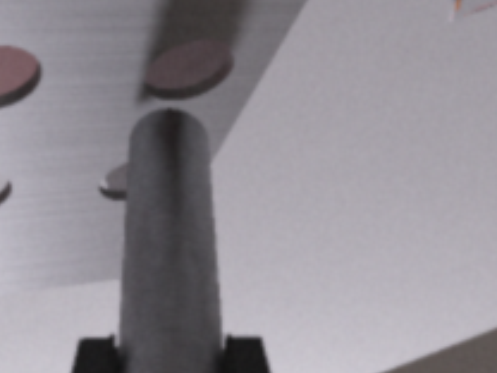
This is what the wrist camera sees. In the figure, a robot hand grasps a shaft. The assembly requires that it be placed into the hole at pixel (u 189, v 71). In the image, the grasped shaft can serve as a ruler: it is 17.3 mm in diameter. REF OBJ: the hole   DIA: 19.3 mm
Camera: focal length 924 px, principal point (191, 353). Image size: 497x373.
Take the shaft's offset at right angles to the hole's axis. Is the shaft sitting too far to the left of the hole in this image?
Yes

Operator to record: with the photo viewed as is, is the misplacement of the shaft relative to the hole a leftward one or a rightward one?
Leftward

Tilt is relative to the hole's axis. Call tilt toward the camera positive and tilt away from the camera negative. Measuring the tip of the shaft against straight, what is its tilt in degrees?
-32°

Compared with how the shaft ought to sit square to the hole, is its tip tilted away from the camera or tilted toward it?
Away from the camera

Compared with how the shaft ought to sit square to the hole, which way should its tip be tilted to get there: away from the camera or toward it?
Toward it

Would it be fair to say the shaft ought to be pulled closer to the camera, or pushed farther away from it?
pulled

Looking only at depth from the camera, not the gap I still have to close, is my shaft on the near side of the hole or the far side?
It's on the far side.

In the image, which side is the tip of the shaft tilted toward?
Right
